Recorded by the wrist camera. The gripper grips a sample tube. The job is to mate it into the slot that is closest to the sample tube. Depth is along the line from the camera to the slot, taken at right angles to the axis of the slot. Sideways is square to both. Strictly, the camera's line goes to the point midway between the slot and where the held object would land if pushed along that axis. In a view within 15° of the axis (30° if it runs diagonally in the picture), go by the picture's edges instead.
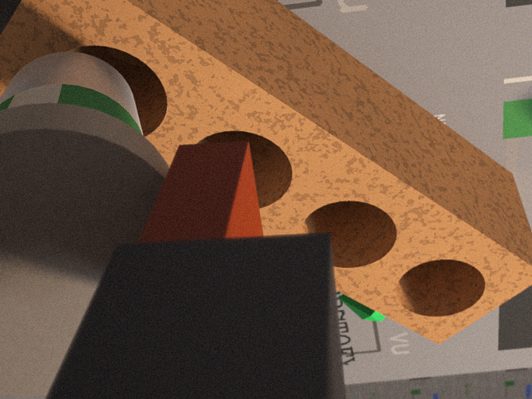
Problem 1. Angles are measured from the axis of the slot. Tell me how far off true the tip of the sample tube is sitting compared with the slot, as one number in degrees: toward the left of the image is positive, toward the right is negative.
4.8°
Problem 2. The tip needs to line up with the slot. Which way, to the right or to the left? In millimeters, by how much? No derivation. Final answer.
5.6 mm right
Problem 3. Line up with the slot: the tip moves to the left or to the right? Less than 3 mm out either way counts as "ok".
right
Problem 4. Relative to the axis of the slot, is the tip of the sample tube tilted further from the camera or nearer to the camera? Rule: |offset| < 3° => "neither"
further
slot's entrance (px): (107,96)
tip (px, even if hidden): (71,111)
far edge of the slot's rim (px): (87,134)
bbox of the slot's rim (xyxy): [46, 45, 166, 141]
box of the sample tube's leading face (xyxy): [10, 57, 128, 163]
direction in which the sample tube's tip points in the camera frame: [-0.36, -0.24, 0.90]
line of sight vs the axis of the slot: 39.1°
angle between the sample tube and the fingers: 24.3°
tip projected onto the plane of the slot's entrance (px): (86,85)
